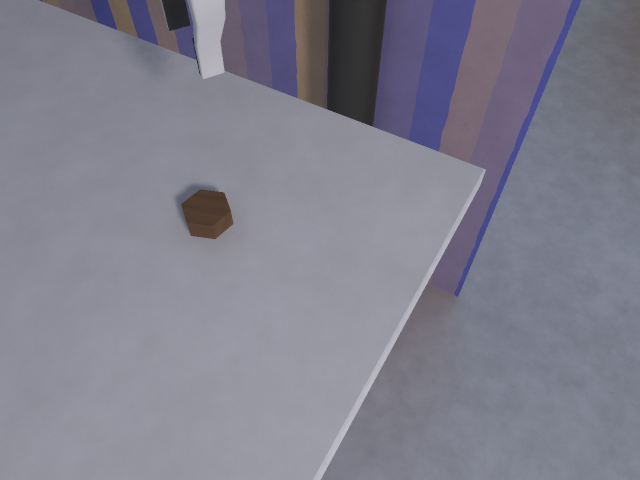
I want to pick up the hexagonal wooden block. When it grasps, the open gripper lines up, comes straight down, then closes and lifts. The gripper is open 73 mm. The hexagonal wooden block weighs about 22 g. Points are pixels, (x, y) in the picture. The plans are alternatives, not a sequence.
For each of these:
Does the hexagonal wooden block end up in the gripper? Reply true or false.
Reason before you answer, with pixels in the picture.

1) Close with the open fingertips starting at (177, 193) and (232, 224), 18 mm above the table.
Way in: clear.
The fingers overlap it by 3 mm from their tips.
Width at the pads: 45 mm
Once gripped, the pads press on it head-on.
Weight: about 22 g
Center of mass: (207, 214), 0 mm horizontally from the middle of where it's gripped
The pads can hold that.
Answer: true

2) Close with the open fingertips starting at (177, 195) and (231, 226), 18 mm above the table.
Way in: clear.
The fingers overlap it by 4 mm from their tips.
Width at the pads: 45 mm
Once gripped, the pads press on it head-on.
Weight: about 22 g
Center of mass: (207, 214), 3 mm horizontally from the middle of where it's gripped
The pads can hold that.
Answer: true

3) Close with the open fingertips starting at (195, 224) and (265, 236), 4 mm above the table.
Way in: a finger hits the hexagonal wooden block at (188, 220).
Answer: false

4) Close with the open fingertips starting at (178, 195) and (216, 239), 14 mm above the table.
Way in: clear.
The fingers overlap it by 8 mm from their tips.
Width at the pads: 45 mm
Once gripped, the pads press on it about 5° from head-on.
Weight: about 22 g
Center of mass: (207, 214), 11 mm horizontally from the middle of where it's gripped
The pads can hold that.
Answer: true

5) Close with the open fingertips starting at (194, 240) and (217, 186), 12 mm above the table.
Way in: clear.
The fingers overlap it by 9 mm from their tips.
Width at the pads: 44 mm
Once gripped, the pads press on it head-on.
Weight: about 22 g
Center of mass: (207, 214), 1 mm horizontally from the middle of where it's gripped
The pads can hold that.
Answer: true
